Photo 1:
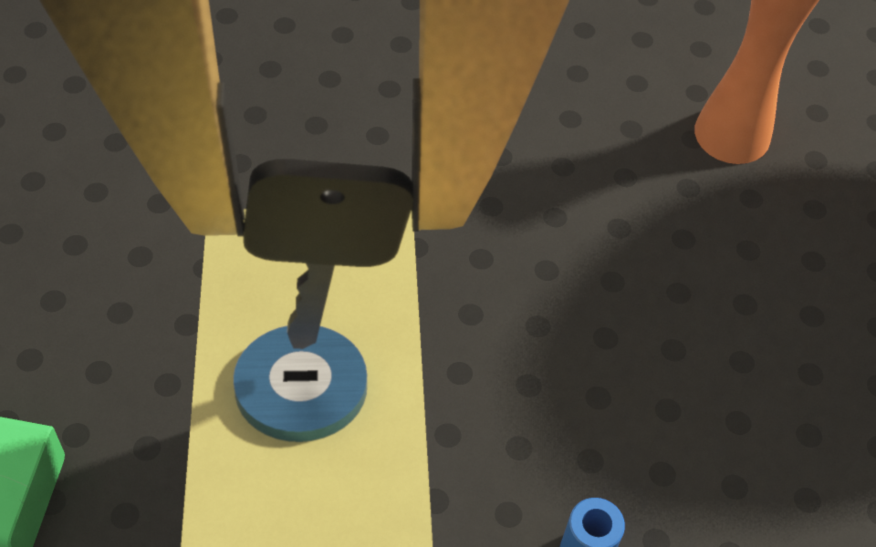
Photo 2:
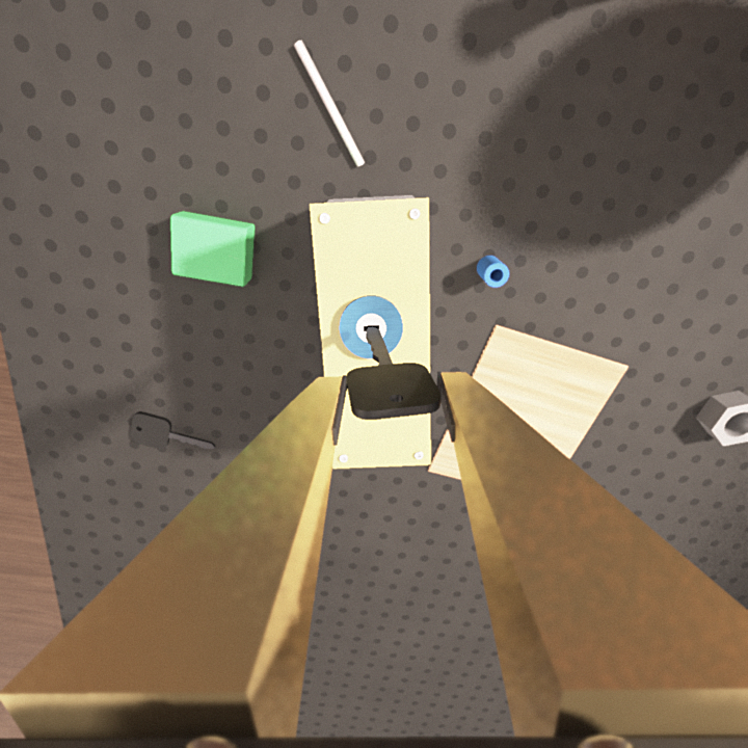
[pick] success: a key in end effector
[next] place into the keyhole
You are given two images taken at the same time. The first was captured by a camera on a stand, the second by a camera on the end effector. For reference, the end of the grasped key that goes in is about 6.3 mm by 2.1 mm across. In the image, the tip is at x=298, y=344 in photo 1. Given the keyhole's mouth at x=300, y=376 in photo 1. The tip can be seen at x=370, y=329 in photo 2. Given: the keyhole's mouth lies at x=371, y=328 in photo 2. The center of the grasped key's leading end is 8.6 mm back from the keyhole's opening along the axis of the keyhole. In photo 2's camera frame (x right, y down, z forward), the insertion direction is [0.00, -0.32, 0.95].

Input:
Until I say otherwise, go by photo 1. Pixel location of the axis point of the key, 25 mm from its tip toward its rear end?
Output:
x=312, y=280
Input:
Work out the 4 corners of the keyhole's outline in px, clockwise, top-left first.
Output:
x=283, y=370, x=317, y=370, x=317, y=381, x=283, y=381
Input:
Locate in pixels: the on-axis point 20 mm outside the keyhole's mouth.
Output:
x=296, y=313
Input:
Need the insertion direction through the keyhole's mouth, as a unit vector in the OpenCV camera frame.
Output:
[-0.04, 0.65, 0.76]
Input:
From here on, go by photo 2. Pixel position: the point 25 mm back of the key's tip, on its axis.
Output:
x=380, y=357
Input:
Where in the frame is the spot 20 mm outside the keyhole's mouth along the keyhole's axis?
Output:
x=370, y=340
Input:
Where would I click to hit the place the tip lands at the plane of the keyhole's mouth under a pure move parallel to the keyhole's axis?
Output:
x=370, y=324
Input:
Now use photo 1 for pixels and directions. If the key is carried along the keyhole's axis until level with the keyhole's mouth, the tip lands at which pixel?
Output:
x=299, y=370
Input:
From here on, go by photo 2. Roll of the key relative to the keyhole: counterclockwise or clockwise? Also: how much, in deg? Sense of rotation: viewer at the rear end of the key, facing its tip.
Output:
0°
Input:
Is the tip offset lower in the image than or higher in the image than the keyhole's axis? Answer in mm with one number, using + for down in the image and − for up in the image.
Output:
-1.5
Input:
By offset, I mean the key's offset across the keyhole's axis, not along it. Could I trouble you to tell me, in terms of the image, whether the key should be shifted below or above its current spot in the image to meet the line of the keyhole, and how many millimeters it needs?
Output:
Below, 1.5 mm
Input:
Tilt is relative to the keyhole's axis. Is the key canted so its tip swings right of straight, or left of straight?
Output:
Left
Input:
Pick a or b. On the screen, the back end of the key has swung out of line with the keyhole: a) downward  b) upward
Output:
a
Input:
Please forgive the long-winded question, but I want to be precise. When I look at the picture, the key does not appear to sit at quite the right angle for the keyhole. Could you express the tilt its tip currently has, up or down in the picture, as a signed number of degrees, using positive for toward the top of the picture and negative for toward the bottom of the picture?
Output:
+10°
